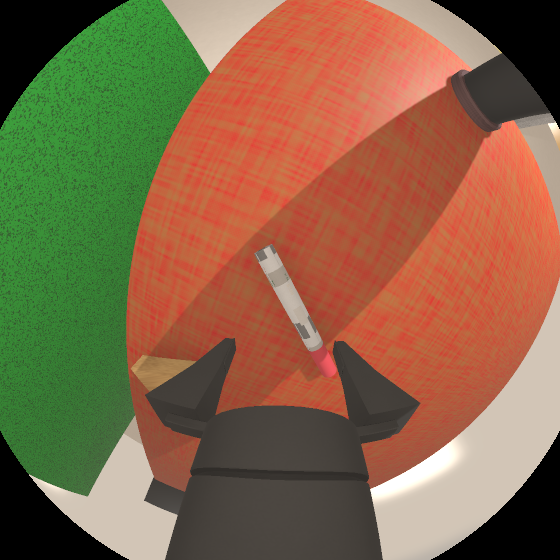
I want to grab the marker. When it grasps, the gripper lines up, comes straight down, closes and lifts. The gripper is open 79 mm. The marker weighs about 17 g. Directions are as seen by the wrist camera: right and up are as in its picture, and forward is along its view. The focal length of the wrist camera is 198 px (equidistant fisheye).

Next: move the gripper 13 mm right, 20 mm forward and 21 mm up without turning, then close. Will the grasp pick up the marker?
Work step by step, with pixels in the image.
Open fingertips: [254, 314] and [342, 316]
Their height above the table: 5 mm
Way in: clear.
The fingers overlap it by 11 mm from their tips.
Width at the pads: 23 mm
Once gripped, the pads press on it head-on.
Weight: about 17 g
Center of mass: [302, 321], 4 mm horizontally from the middle of where it's gripped
The pads can hold that.
Answer: Yes.

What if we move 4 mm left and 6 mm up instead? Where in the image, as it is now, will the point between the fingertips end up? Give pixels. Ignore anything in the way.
[279, 338]

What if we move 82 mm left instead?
[187, 341]

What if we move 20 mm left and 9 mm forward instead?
[260, 342]

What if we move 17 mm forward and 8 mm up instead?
[284, 332]

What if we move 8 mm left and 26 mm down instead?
[275, 375]
